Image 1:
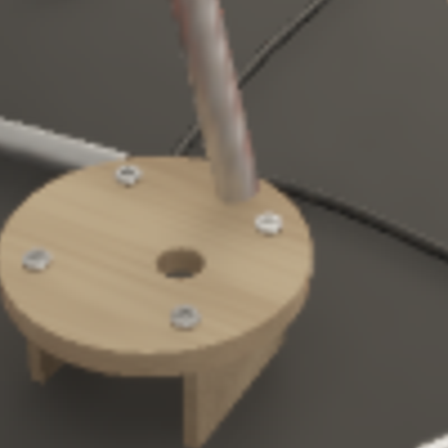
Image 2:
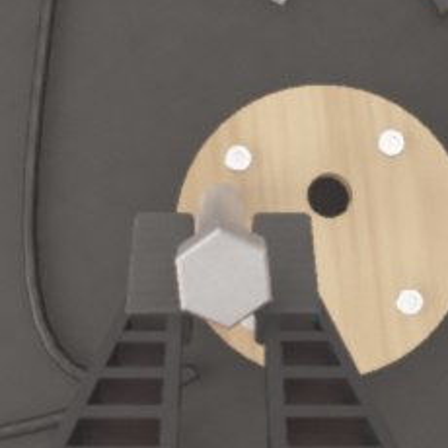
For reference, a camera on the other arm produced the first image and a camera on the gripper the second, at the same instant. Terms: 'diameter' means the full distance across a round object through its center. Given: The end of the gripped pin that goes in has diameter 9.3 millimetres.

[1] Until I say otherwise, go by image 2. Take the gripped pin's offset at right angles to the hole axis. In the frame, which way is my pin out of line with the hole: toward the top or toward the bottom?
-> bottom
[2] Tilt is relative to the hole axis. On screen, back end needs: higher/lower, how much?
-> Higher, 15°
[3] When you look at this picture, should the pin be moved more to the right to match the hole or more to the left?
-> right
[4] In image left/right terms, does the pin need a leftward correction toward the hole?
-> No
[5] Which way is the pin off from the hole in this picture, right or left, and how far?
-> Left, 23.1 mm
